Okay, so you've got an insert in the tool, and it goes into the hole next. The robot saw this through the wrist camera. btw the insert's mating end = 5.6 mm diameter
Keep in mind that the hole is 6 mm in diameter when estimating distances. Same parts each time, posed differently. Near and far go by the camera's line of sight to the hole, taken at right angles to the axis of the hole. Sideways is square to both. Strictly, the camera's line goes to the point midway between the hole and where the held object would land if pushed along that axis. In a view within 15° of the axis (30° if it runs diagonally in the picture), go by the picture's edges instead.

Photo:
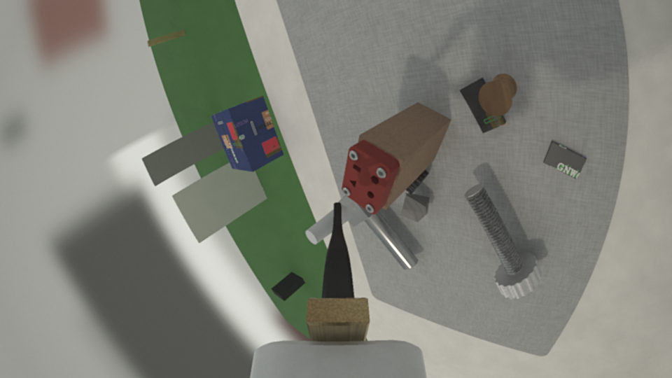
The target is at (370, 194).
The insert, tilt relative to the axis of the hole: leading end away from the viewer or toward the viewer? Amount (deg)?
toward, 1°

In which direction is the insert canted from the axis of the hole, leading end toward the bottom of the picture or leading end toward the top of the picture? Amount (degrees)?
down, 2°

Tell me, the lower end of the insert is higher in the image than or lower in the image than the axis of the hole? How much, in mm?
higher, 2.2 mm

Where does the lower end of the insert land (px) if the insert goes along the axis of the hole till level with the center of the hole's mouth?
(368, 192)

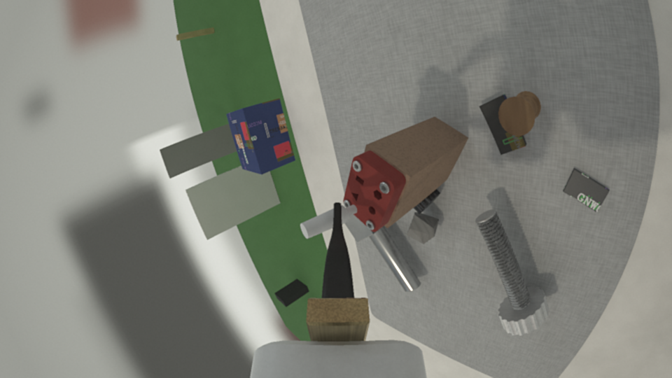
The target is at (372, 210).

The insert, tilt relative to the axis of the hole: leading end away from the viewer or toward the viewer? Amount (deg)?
toward, 6°

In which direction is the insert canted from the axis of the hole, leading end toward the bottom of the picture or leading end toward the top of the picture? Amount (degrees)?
down, 7°

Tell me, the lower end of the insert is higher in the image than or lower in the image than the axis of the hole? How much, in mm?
higher, 7.0 mm

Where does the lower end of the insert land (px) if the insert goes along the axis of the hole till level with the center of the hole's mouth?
(360, 204)

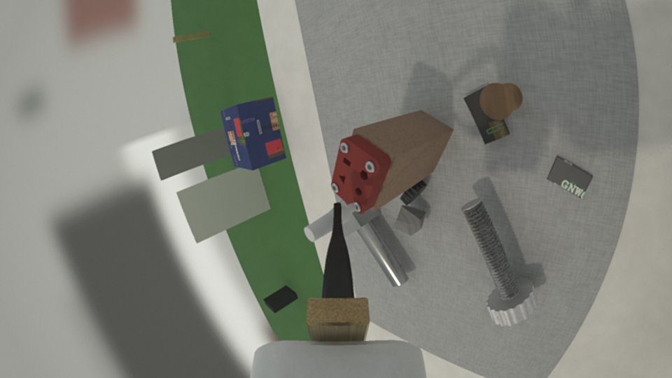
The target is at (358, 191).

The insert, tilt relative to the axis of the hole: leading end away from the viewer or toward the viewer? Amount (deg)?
toward, 2°

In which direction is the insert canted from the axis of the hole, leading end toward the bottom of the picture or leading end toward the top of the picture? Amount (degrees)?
up, 2°

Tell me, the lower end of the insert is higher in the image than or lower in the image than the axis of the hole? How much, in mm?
lower, 6.8 mm

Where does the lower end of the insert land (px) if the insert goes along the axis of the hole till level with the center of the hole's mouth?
(360, 202)

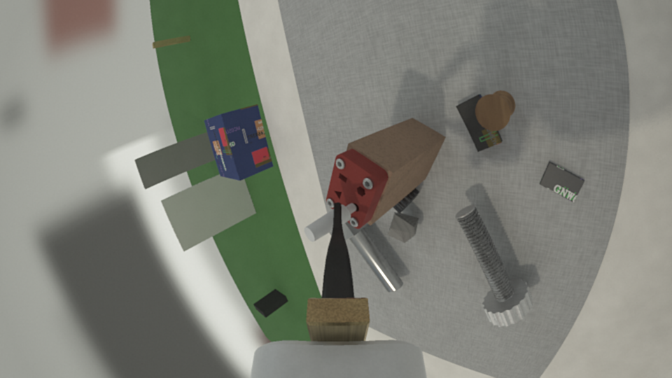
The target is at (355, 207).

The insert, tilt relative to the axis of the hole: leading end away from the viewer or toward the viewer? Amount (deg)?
toward, 5°

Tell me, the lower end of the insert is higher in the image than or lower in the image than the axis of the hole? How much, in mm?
higher, 1.1 mm

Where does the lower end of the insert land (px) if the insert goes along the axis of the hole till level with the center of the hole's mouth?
(353, 206)

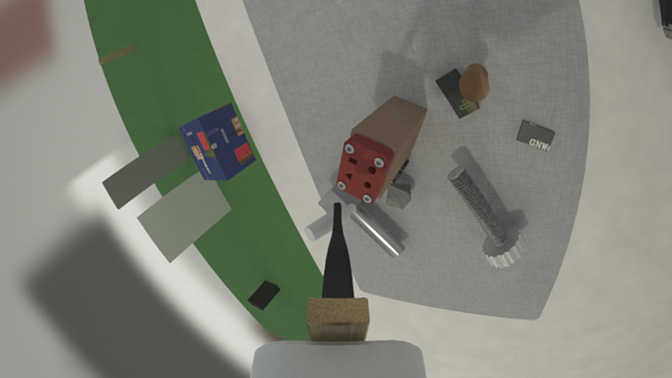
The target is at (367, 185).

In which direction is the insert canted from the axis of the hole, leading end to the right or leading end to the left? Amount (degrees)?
right, 16°

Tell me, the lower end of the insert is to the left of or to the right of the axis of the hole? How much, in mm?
right, 1.3 mm

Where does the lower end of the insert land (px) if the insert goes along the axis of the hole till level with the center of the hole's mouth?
(369, 185)

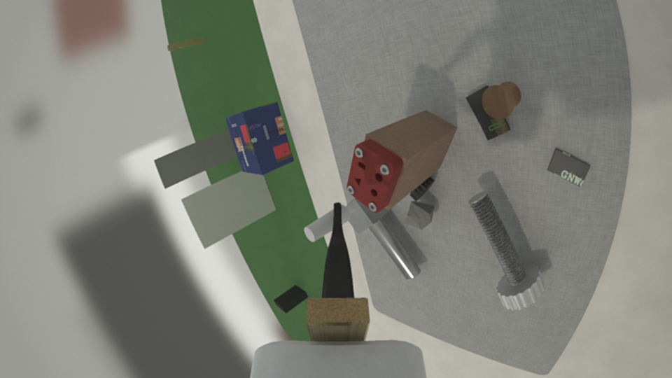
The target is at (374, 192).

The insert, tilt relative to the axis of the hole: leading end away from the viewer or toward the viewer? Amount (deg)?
toward, 1°

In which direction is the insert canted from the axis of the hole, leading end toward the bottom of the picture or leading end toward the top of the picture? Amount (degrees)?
down, 1°

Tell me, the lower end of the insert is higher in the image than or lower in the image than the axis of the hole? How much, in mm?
lower, 0.1 mm

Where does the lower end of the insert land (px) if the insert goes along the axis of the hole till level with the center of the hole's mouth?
(374, 193)

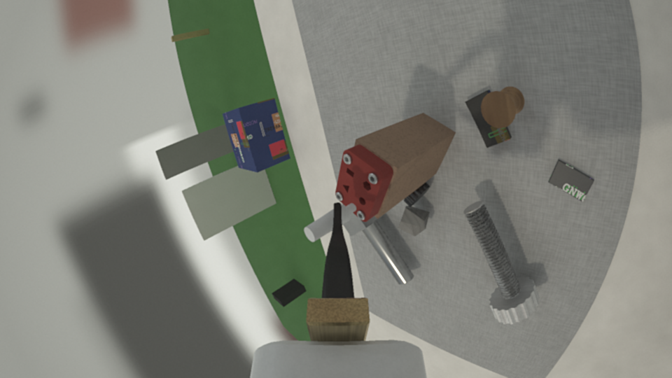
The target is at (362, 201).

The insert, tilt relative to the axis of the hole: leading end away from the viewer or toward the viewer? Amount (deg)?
0°

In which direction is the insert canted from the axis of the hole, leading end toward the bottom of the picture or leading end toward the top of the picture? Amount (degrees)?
0°

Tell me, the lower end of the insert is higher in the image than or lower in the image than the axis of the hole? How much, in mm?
0.0 mm

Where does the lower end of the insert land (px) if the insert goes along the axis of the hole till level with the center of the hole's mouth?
(362, 201)

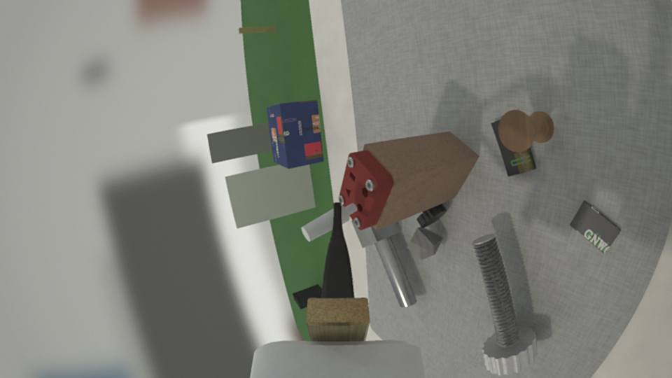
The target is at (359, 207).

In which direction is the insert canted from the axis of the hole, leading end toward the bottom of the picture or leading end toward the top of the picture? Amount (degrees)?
up, 11°

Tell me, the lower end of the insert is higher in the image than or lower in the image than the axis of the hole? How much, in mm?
higher, 1.6 mm

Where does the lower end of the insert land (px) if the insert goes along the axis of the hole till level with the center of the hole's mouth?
(359, 205)
